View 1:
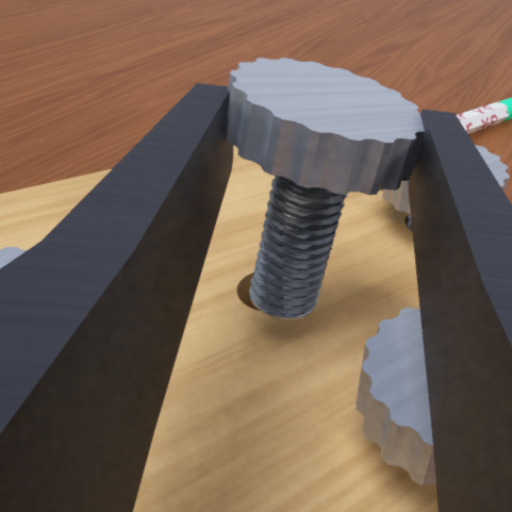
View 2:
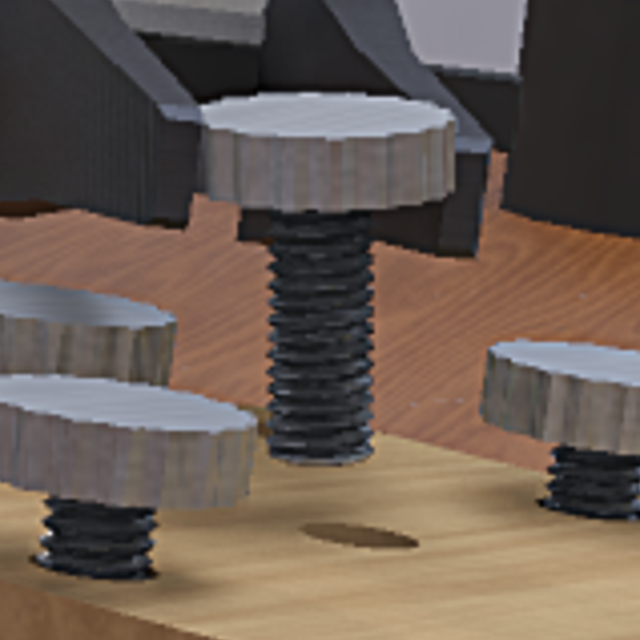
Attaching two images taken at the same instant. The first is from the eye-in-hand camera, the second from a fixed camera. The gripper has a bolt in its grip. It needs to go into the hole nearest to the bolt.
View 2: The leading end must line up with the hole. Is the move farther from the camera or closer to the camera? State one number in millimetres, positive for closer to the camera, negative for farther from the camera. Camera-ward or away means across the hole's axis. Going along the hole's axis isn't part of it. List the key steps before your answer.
View 2: leading end at [319, 455], hole at [359, 536]
View 1: leading end at [282, 299], hole at [271, 290]
Let g be the gap along the axis, d the offset away from view 2's camera, and s the offset to the right in view 2
s ≈ -5.4 mm
In view 2 it looks 8.1 mm out along the axis: 0.98 g + 0.17 d = 8.1
In view 1 it looks -1.5 mm out along the axis: 0.78 g - 0.59 d + 0.21 s = -1.5
Solving: g = 6.6 mm, d = 9.4 mm
Answer: 9.4

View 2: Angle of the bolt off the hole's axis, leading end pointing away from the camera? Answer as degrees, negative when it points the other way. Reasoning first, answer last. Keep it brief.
If it were straight, the bolt would be seen about 81° from end-on
It's seen about 77° from end-on
Its upper end leans 81 - 77 = 4° closer to the camera, so its leading end points farther from the camera
Answer: 4

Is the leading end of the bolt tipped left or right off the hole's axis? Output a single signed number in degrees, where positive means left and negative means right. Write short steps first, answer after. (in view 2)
Leading end at [319, 455]
30 mm back along its center line: [321, 184]
If it were straight, that would be at [357, 183]
The difference has a component of 35.0 px left
At about 9.29 px/mm, that's 35.0 / 9.29 = 3.8 mm
Its upper end leans asin(3.8 / 30) = 7° that way, so its leading end points right
Answer: -7
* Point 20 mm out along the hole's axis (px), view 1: [275, 201]
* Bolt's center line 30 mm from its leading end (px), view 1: [320, 143]
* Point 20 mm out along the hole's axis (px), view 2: [384, 353]
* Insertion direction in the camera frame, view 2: [-0.14, 0.98, 0.11]
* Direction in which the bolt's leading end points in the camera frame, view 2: [-0.02, 0.98, 0.19]
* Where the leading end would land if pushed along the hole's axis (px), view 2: [311, 514]
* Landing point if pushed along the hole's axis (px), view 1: [280, 327]

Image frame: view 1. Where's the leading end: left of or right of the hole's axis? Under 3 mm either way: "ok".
ok

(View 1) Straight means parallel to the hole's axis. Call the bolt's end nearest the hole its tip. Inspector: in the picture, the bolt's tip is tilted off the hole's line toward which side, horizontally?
Left
